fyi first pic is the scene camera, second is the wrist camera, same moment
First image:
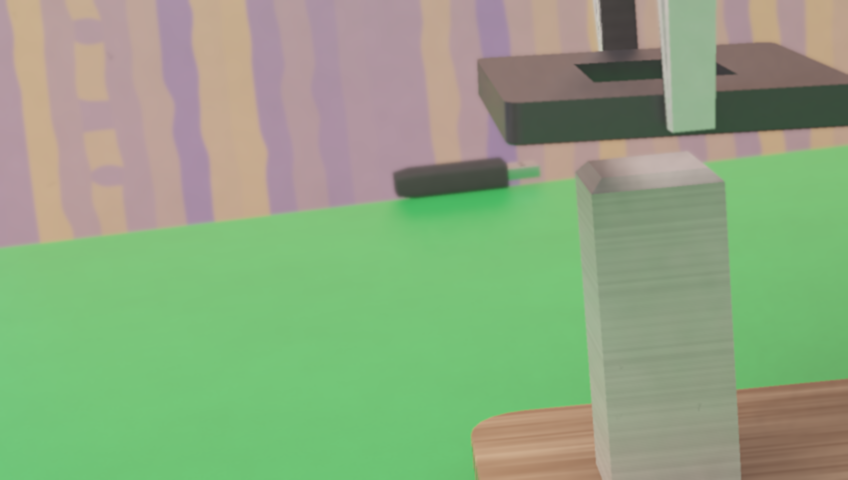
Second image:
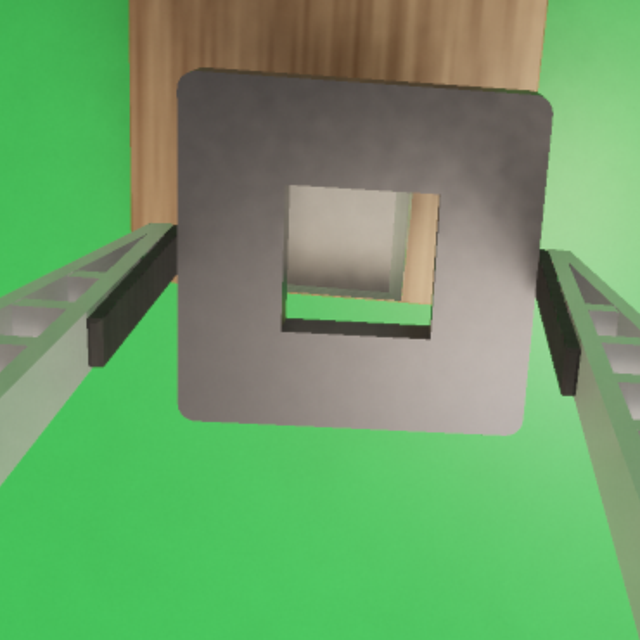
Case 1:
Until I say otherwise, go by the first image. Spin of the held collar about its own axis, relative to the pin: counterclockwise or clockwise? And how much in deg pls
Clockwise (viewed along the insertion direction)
Counterclockwise, 1°

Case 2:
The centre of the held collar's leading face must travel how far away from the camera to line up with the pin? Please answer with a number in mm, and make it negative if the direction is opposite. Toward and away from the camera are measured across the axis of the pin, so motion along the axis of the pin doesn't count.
+3.8

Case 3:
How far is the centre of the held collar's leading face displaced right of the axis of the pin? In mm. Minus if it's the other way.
+1.6

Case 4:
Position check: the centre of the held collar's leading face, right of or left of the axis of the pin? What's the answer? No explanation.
Right

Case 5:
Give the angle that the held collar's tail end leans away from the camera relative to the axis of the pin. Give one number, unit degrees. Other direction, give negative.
-1

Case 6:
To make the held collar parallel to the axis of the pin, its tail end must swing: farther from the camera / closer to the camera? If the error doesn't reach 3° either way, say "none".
none

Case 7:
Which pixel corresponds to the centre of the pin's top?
(646, 164)

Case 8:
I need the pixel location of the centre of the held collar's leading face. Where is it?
(653, 108)

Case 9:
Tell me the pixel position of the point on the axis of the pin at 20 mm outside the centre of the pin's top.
(637, 36)

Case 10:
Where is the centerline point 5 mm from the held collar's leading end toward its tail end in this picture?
(652, 76)

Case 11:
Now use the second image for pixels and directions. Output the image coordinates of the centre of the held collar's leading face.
(361, 252)

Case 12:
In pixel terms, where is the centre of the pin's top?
(339, 238)

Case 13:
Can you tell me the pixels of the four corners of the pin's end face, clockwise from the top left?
(288, 182), (396, 191), (388, 292), (284, 284)

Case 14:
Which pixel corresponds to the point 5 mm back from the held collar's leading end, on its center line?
(360, 262)

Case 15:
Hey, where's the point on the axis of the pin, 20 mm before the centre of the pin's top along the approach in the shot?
(325, 281)

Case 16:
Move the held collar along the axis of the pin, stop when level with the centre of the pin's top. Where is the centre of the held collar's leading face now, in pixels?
(366, 234)

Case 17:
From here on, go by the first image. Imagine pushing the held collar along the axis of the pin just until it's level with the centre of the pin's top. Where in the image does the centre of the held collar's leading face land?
(656, 167)

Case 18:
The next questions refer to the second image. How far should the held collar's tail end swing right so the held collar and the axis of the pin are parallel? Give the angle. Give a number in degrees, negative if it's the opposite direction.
-1

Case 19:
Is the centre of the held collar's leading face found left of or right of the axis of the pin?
Right
